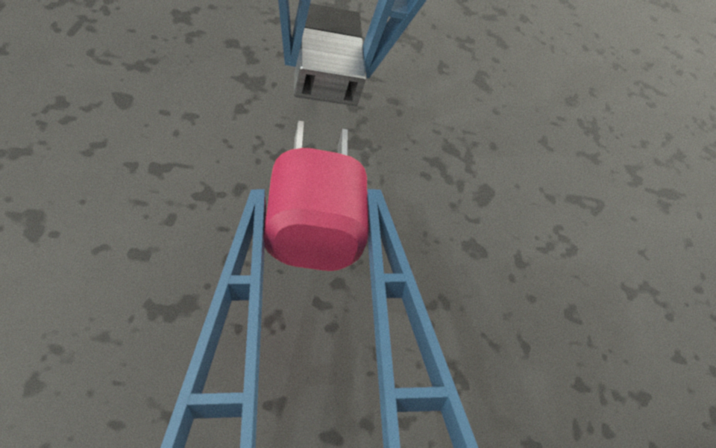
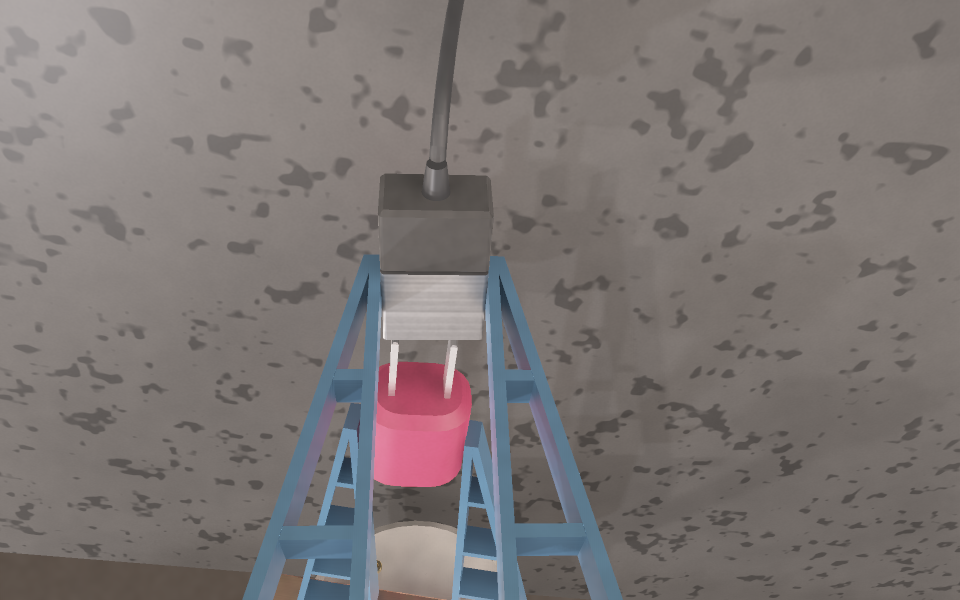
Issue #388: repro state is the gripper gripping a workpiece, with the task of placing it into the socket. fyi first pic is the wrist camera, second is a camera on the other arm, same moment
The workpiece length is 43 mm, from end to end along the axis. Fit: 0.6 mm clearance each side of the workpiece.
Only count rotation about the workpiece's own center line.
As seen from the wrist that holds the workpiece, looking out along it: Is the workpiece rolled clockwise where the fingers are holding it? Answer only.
Yes
